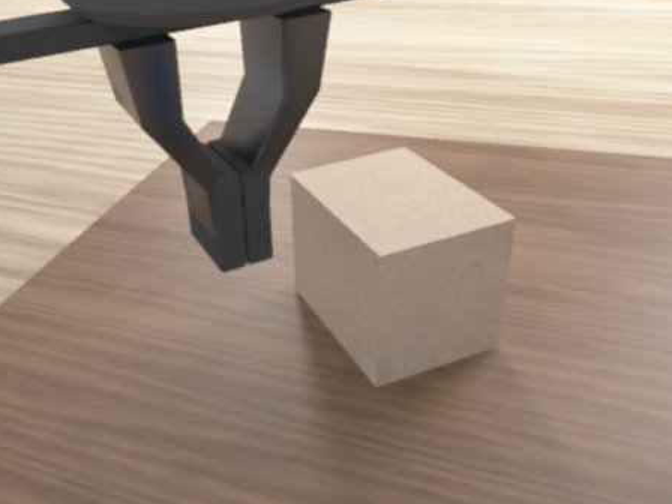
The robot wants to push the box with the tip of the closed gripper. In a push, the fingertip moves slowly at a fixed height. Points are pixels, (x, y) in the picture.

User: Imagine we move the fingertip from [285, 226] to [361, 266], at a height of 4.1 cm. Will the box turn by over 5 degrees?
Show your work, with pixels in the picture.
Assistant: In the picture, it goes mostly right.
The center of mass is at [391, 257]. Projected to the push's height, it's at [392, 219].
The push's line passes below the center of mass.
Pushing right, below the center of mass, turns it counterclockwise.
Answer: Yes.
